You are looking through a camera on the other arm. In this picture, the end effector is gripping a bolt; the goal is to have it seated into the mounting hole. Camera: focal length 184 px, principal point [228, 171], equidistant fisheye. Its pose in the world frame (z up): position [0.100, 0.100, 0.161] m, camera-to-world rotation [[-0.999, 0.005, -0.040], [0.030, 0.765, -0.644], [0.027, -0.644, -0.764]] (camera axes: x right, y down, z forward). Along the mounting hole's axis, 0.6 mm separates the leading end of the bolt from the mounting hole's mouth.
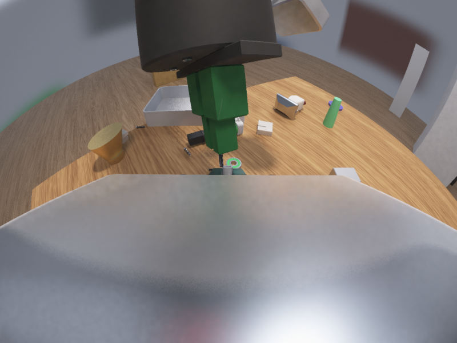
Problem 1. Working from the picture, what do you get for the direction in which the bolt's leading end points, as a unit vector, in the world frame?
[-0.08, 0.45, -0.89]
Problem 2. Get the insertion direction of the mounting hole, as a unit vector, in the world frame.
[0.00, 0.54, -0.84]
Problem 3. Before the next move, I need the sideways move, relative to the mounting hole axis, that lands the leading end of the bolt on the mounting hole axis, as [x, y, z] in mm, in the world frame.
[-4.1, -1.8, -1.2]
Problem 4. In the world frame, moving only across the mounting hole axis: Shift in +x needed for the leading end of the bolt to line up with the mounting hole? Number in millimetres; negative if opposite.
-4.1
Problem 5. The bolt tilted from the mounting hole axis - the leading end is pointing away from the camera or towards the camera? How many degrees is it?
Hard to tell from this view: somewhere between 7° towards and 50° away. A closer look or another angle would help.
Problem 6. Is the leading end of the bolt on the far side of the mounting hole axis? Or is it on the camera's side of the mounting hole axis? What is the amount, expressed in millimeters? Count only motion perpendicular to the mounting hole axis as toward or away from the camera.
Hard to tell from this view: somewhere between 4.0 mm to the camera's side and 7.0 mm to the far side. I'd look again from closer, or from another side.
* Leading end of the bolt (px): [221, 166]
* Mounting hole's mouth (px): [227, 166]
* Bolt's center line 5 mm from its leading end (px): [221, 159]
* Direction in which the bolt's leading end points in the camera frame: [0.07, 0.92, 0.39]
